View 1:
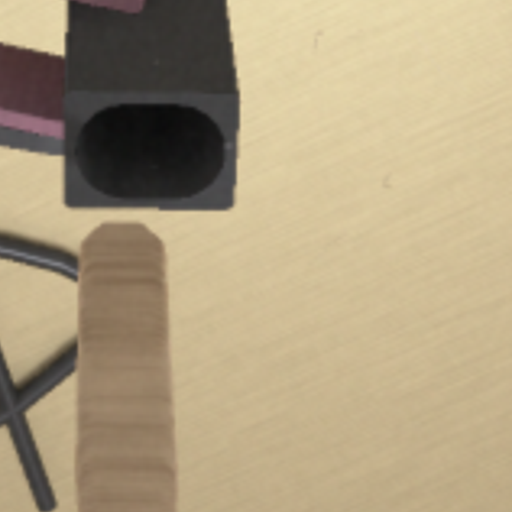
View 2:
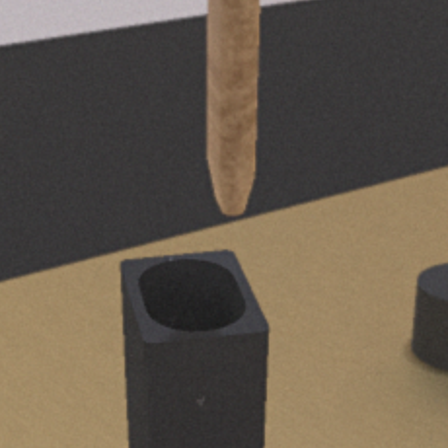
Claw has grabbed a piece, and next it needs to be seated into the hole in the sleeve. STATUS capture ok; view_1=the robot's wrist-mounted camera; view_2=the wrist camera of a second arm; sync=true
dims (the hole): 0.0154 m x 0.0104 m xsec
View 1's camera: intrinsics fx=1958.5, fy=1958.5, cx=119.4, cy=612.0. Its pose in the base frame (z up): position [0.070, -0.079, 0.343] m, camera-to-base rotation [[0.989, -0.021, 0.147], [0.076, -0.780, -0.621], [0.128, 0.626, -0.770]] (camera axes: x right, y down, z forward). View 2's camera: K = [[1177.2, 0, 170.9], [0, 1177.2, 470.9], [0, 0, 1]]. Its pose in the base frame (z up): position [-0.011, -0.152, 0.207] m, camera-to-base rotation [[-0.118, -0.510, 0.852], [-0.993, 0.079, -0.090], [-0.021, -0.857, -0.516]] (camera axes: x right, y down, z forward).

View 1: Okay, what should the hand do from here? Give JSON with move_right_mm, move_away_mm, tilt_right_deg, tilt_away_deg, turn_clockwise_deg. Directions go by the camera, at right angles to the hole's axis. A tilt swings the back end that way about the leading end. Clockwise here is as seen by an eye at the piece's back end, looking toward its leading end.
{"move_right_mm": 3.1, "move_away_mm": -3.1, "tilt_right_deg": 0, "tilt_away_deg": 0, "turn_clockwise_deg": 0}
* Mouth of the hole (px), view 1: [150, 152]
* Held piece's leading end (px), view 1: [122, 231]
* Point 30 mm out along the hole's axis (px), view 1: [157, 295]
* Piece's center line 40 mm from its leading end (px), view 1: [126, 456]
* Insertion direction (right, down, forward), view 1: [-0.01, -0.62, 0.79]
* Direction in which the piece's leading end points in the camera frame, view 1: [-0.01, -0.62, 0.79]
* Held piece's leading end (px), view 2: [229, 204]
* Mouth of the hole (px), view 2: [191, 293]
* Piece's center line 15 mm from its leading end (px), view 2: [232, 49]
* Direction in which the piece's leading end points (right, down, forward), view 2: [0.01, 0.79, 0.62]
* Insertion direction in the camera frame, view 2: [0.01, 0.79, 0.62]
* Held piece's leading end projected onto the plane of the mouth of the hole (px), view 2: [227, 304]
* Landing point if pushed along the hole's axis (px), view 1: [121, 181]
